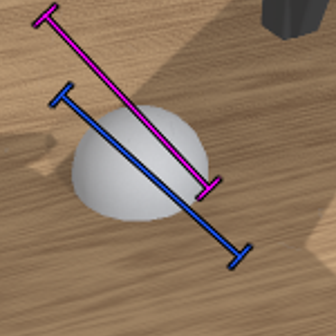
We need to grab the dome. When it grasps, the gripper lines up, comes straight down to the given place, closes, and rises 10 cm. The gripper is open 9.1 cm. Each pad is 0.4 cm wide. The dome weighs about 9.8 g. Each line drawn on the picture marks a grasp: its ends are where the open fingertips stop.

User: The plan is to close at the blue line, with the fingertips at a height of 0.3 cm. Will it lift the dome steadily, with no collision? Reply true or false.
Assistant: true
